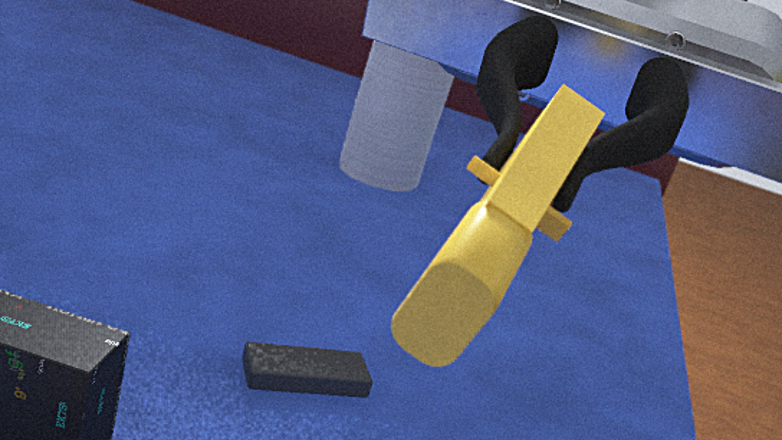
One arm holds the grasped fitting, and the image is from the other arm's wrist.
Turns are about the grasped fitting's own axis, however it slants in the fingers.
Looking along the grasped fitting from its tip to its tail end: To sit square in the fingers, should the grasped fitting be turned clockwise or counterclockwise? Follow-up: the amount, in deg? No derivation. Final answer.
Counterclockwise, 17 degrees

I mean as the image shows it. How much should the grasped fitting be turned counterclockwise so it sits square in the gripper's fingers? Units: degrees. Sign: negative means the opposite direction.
17

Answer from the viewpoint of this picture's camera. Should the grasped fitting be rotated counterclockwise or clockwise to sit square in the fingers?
Counterclockwise
